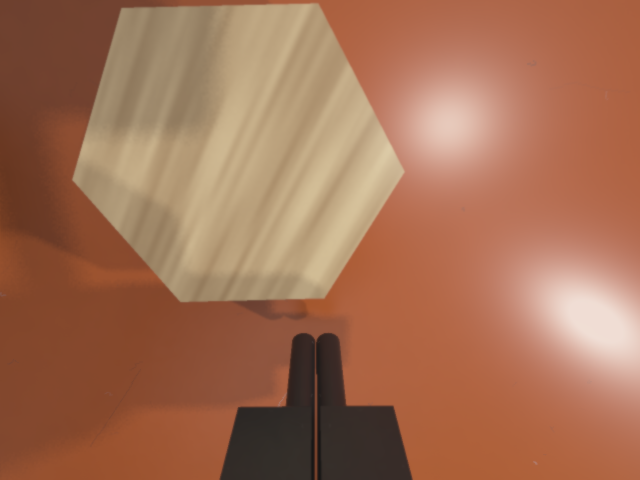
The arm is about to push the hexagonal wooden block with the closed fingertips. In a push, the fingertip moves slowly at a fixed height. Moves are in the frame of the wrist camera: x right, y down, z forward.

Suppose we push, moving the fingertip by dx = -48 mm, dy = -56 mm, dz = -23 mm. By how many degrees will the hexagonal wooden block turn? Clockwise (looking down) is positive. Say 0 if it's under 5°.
37
